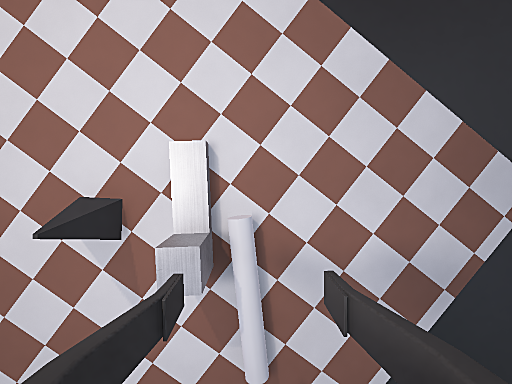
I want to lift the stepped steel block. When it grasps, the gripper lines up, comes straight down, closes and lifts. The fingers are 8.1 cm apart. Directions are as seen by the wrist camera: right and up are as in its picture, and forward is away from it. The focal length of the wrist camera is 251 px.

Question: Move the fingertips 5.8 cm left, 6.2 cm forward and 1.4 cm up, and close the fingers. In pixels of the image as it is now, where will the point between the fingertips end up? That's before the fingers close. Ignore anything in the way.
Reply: (184, 243)

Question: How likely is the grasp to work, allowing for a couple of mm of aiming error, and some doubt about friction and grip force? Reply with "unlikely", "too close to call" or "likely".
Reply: likely

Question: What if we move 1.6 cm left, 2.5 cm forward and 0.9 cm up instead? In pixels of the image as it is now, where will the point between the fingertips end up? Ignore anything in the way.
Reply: (231, 261)

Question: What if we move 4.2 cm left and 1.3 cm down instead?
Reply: (182, 311)

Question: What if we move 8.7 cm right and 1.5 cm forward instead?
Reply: (391, 279)

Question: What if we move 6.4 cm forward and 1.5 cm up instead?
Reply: (254, 240)

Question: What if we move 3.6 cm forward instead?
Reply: (254, 269)

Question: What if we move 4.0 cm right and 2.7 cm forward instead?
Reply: (312, 273)

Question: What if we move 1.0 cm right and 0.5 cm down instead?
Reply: (272, 297)

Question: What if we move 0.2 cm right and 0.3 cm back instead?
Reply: (257, 290)
